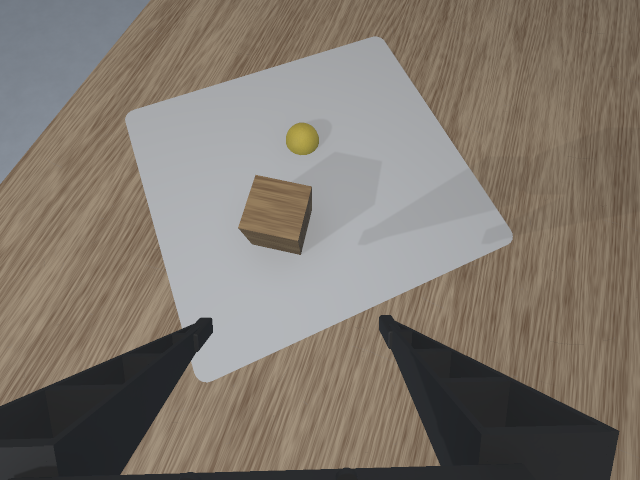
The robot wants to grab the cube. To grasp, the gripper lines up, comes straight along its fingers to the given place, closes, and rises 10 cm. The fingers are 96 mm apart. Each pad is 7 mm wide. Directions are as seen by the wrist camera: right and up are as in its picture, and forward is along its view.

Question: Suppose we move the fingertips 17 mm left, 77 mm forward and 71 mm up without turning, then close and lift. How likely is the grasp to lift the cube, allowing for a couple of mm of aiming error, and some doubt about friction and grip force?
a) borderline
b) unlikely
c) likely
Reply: c

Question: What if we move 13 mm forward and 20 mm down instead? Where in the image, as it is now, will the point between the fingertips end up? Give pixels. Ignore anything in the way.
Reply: (298, 348)

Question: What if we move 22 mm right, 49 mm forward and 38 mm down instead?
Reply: (330, 353)

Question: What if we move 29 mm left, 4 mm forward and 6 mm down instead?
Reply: (248, 331)

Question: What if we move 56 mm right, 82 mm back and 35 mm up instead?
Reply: (480, 290)
